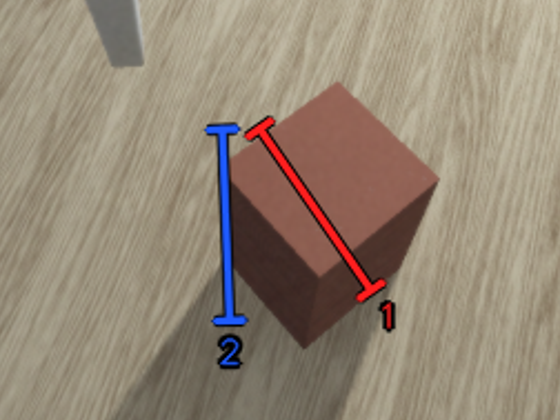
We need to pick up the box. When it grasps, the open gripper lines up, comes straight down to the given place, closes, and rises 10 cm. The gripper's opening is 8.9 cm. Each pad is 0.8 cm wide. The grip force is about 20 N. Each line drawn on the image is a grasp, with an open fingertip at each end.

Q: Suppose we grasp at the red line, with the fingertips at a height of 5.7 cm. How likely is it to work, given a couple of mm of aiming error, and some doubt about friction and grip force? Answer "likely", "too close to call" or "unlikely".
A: likely
